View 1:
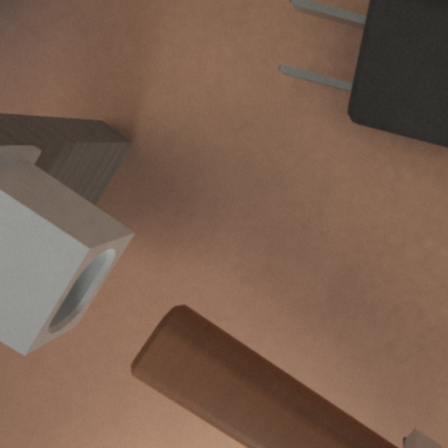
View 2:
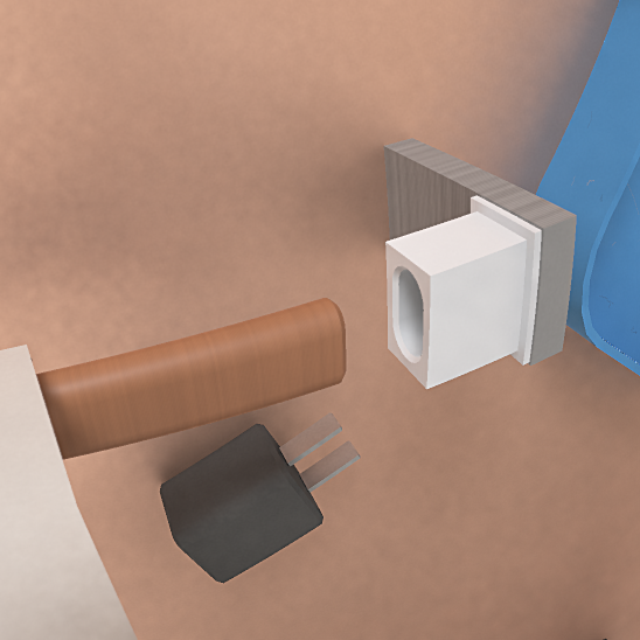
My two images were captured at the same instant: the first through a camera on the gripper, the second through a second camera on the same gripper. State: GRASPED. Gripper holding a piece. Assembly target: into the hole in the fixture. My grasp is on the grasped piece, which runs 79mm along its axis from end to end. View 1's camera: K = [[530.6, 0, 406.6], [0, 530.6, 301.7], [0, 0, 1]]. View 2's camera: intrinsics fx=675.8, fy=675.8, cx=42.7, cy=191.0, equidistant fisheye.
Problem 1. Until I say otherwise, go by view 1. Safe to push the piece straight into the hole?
Yes. It's lined up and straight, so push it straight in.

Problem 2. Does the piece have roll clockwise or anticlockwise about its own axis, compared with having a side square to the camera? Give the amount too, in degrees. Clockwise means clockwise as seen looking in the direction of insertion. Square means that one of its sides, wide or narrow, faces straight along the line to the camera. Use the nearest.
31 degrees anticlockwise
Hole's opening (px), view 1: x=82, y=291
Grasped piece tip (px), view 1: x=153, y=336
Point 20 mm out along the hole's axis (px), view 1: x=186, y=357
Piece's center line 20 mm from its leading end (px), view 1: x=251, y=399
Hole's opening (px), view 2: x=407, y=315
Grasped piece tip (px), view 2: x=338, y=339
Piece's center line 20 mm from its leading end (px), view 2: x=223, y=374
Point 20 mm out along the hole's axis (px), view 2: x=301, y=351
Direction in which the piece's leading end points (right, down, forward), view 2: [0.97, -0.24, -0.02]
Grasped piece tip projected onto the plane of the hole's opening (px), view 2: x=407, y=315
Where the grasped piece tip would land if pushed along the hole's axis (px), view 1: x=82, y=291

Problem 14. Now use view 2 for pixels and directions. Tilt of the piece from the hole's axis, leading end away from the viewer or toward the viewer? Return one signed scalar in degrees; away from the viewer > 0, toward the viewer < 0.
0

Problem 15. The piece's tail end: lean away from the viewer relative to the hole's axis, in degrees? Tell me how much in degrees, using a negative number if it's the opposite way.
0
